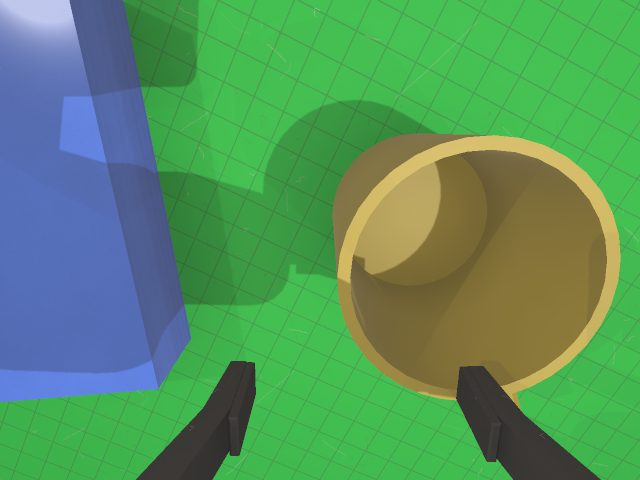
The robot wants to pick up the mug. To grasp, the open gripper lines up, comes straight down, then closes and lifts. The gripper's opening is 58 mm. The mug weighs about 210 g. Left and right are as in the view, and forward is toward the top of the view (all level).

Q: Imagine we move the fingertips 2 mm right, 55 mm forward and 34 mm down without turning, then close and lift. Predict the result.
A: It's held firmly, and lifts cleanly.

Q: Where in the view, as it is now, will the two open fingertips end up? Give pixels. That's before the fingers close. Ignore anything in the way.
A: (273, 173) and (447, 176)

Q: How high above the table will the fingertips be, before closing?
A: 55 mm

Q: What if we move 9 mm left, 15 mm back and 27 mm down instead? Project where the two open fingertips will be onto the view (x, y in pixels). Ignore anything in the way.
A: (243, 371) and (404, 374)
